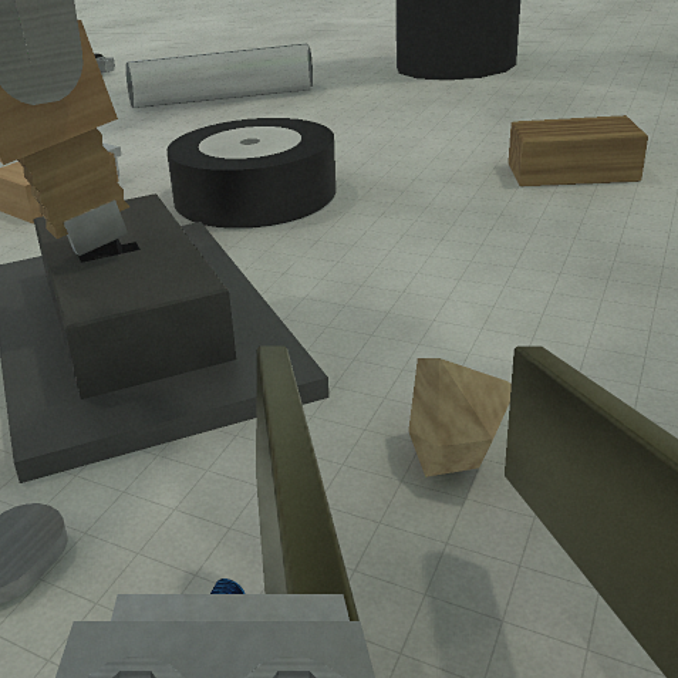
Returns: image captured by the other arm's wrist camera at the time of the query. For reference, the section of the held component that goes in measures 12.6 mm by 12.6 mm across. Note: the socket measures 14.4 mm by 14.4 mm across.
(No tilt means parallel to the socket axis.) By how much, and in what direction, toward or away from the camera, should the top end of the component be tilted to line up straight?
4° toward the camera

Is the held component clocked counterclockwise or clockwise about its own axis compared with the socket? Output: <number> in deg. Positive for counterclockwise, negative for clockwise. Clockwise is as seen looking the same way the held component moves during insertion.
7

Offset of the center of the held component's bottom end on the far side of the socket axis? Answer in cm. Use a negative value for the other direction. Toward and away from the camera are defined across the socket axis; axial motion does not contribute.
-0.57

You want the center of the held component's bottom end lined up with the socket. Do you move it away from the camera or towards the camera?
Away
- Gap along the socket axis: 0.43 cm
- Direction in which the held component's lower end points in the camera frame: [0.29, 0.86, 0.43]
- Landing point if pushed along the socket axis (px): (99, 255)
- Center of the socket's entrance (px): (105, 245)
